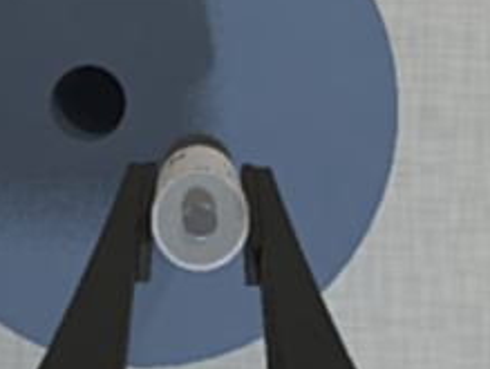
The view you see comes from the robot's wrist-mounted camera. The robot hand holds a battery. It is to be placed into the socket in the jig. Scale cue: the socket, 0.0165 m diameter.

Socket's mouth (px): (88, 103)
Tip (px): (197, 168)
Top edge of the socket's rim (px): (88, 64)
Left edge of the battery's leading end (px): (161, 168)
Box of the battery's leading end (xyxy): [161, 132, 232, 205]
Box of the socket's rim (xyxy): [50, 65, 125, 141]
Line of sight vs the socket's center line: 10°
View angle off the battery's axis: 8°
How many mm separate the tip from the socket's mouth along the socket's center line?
Unclear when looking along the axis: roughly 8 to 29 mm. A side view would help.
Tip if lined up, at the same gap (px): (79, 109)
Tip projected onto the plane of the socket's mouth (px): (198, 158)
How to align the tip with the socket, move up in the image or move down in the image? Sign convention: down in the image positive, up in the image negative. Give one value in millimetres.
-11.6
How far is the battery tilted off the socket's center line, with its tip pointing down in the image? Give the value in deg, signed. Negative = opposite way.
1
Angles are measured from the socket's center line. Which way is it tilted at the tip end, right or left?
left
